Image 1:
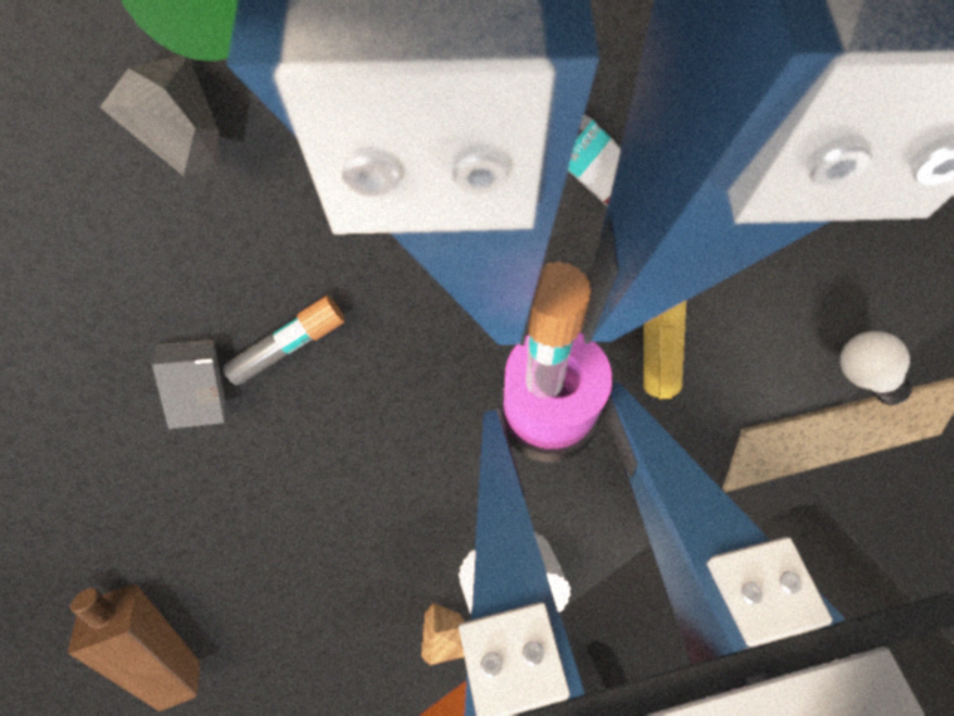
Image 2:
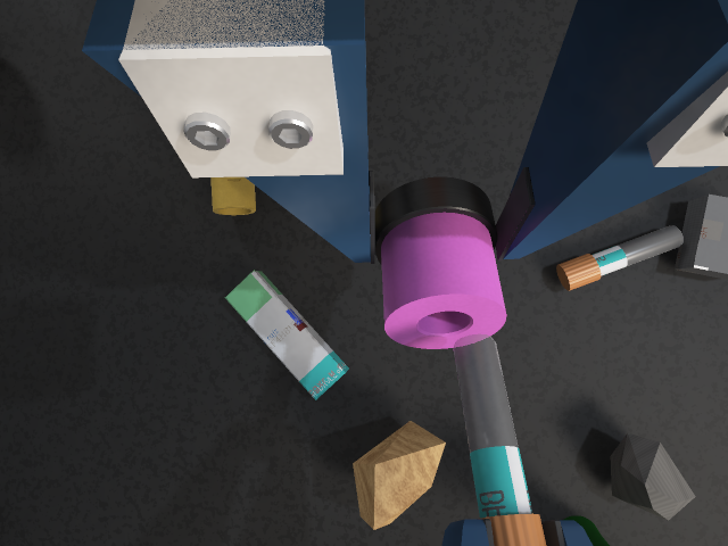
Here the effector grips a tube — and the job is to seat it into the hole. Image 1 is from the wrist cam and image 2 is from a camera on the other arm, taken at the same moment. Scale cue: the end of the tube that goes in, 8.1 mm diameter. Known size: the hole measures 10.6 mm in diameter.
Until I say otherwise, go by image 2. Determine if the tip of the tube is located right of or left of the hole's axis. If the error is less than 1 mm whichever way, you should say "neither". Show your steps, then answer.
Tip at (473, 342), hole at (444, 324)
Gap along the axis ≈ 5.4 mm
Pushed straight in, it lands at (469, 317)
Its miss has a component of 25.9 px right
Scale that way ≈ 5.04 px/mm
Offset = 25.9 / 5.04 = 5.1 mm
Answer: right
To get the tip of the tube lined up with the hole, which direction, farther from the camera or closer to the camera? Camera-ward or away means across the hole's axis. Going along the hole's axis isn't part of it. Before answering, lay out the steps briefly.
Image 2: tip at (473, 342), hole at (444, 324)
Image 1: tip at (544, 382), hole at (558, 375)
Let g be the gap along the axis, d the offset away from image 2's camera, and s the offset to the right in image 2
s ≈ 5.1 mm
In image 2 it looks 4.0 mm out along the axis: 0.9 g + 0.44 d - 0.01 s = 4.0
In image 1 it looks -2.6 mm across the axis (right is positive): -0.67 d - 0.74 s = -2.6
Solving: g = 5.4 mm, d = -1.8 mm
Answer: farther
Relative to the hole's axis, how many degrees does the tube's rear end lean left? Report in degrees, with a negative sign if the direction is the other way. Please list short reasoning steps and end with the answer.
Tip at (473, 342)
30 mm back along its center line: (506, 515)
If it were straight, that would be at (500, 515)
The difference has a component of 5.2 px right
At about 6.46 px/mm, that's 5.2 / 6.46 = 0.8 mm
Its rear end leans asin(0.8 / 30) = 2° that way, so its tip points left
Answer: -2
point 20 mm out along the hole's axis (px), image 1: (568, 338)
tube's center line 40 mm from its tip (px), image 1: (557, 294)
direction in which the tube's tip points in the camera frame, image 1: [0.03, 0.37, 0.93]
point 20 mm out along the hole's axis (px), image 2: (456, 423)
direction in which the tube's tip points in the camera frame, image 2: [-0.05, -0.85, 0.52]
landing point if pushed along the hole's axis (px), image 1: (542, 390)
